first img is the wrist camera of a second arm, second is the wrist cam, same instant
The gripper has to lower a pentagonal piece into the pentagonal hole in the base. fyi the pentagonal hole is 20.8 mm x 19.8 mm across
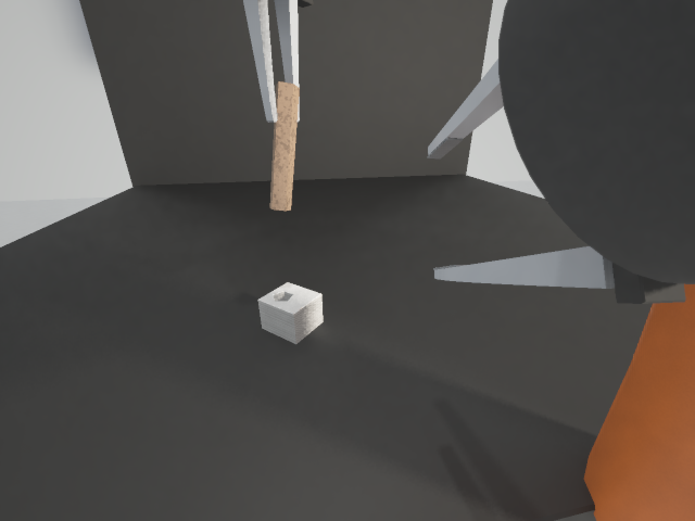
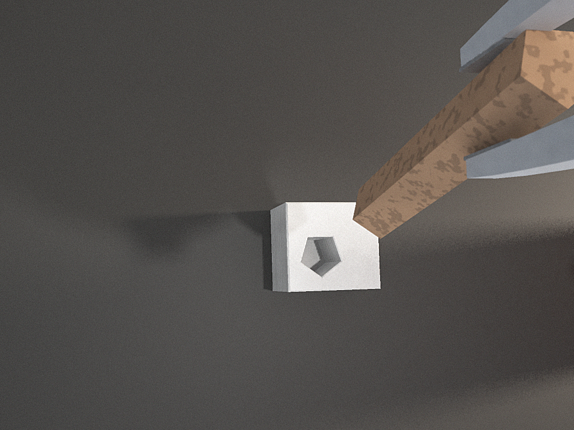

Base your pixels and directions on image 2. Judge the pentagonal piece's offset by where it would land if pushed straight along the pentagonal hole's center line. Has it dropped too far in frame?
No
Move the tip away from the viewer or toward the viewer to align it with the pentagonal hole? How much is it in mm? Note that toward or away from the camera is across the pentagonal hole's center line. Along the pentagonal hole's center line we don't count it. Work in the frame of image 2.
2.3 mm away
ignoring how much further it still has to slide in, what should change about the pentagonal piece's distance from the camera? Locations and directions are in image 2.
make it farther
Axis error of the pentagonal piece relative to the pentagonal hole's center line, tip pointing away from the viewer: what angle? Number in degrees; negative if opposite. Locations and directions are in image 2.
-3
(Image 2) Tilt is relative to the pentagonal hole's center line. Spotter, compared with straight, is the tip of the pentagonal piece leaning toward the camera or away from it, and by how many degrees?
Toward the camera, 3°
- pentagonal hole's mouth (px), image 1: (282, 296)
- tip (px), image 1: (279, 209)
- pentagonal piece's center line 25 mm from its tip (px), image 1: (281, 182)
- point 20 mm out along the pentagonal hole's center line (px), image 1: (280, 278)
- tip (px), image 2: (377, 211)
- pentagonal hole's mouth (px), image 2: (321, 254)
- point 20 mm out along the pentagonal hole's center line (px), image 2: (333, 252)
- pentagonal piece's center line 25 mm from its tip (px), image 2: (405, 188)
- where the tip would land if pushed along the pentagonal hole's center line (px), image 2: (311, 229)
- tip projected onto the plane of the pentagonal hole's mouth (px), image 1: (287, 289)
